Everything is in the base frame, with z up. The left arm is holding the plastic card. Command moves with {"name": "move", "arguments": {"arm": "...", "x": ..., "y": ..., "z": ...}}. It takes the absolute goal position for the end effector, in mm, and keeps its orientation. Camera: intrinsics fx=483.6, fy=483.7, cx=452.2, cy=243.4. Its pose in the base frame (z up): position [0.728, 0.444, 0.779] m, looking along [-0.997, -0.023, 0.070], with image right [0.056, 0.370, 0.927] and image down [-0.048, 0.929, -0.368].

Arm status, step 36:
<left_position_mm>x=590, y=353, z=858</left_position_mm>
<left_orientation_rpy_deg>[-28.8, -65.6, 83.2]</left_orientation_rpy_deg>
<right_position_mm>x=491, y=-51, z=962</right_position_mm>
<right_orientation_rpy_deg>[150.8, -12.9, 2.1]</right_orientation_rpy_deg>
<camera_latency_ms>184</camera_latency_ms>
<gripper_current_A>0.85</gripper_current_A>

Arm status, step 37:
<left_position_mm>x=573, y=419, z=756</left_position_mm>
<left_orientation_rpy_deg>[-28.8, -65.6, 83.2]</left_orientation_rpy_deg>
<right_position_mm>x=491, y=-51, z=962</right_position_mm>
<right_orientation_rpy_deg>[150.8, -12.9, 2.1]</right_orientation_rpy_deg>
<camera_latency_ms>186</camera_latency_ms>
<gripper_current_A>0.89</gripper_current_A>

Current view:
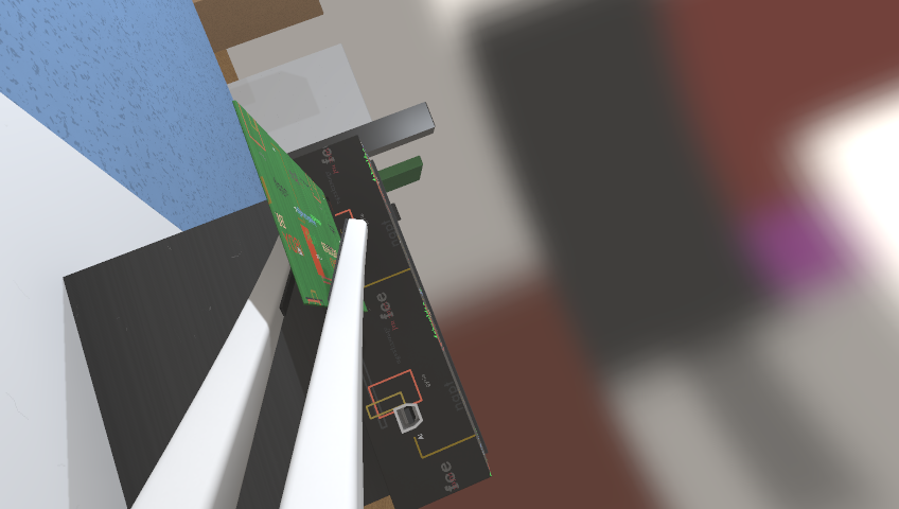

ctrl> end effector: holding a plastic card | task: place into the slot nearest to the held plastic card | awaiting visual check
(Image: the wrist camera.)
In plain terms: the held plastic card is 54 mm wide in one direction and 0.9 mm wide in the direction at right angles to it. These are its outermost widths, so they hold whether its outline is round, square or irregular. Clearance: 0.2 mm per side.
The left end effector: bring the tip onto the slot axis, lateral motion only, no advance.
{"name": "move", "arguments": {"arm": "left", "x": 573, "y": 419, "z": 756}}

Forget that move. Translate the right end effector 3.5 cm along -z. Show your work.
Now at x=491, y=-51, z=962
Move by x=0, y=0, z=-35
x: 491 + 0 = 491
y: -51 + 0 = -51
z: 962 - 35 = 927
Answer: {"name": "move", "arguments": {"arm": "right", "x": 491, "y": -51, "z": 927}}

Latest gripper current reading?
0.89 A

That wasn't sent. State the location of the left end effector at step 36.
x=590, y=353, z=858
